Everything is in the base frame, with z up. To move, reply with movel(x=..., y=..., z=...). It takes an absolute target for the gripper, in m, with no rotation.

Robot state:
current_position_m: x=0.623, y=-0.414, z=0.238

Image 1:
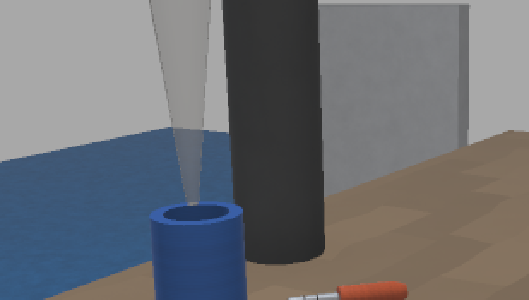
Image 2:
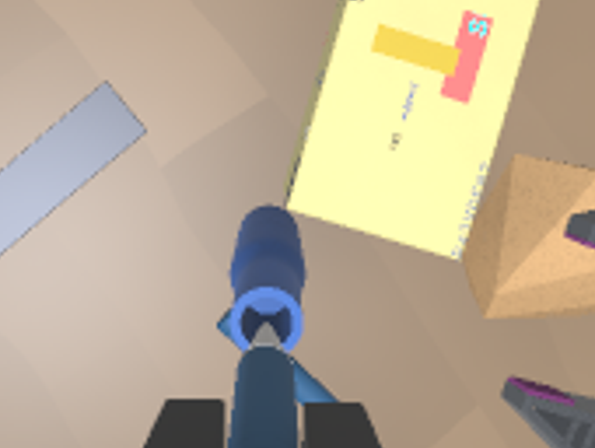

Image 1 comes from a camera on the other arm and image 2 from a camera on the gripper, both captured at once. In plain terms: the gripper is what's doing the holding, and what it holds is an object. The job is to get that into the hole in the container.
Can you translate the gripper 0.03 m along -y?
movel(x=0.623, y=-0.444, z=0.238)
